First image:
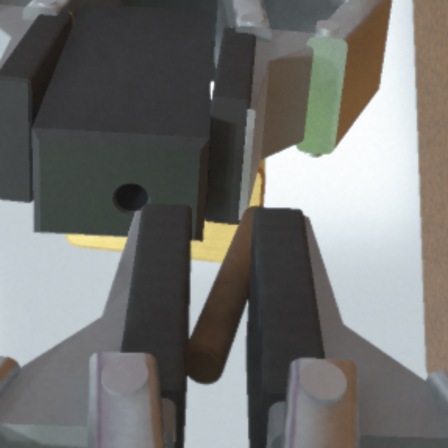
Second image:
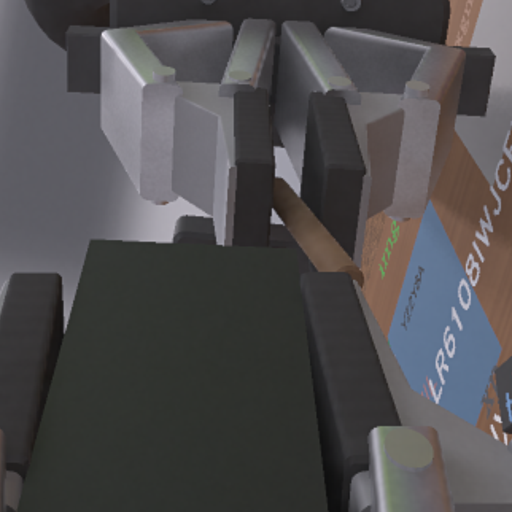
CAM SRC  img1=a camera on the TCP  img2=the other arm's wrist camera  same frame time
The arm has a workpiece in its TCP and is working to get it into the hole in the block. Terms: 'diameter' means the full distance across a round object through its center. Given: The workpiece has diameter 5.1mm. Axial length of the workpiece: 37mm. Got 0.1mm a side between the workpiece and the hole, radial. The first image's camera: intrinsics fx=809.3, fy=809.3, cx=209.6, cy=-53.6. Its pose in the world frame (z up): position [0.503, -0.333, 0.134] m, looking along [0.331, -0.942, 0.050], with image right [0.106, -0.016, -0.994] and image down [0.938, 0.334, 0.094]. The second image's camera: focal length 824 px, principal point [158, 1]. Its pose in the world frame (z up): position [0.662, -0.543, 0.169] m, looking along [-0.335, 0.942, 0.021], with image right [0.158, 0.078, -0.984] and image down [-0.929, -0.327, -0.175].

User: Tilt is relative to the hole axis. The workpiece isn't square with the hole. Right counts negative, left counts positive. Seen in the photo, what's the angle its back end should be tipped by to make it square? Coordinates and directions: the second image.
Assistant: -15°
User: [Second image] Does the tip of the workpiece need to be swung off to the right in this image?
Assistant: No.
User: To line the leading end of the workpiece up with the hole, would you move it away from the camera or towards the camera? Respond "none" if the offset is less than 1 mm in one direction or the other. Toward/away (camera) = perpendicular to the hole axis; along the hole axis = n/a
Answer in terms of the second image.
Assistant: Towards
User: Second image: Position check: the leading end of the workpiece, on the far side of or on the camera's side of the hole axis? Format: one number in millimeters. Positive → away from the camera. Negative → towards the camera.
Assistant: 2
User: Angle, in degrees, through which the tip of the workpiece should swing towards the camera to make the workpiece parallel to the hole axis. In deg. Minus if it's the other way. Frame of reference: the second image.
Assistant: -9
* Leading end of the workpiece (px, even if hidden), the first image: [258, 219]
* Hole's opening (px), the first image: [131, 199]
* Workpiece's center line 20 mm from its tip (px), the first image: [231, 287]
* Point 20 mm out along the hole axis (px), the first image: [117, 288]
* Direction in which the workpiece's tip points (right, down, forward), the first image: [0.24, -0.14, 0.96]
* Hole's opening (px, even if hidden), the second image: [206, 291]
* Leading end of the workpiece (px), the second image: [349, 283]
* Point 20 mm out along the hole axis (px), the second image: [210, 212]
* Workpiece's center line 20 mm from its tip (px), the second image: [303, 225]
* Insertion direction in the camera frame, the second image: [-0.08, 0.33, -0.94]
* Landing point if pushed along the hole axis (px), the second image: [352, 299]
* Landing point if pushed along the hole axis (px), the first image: [257, 205]
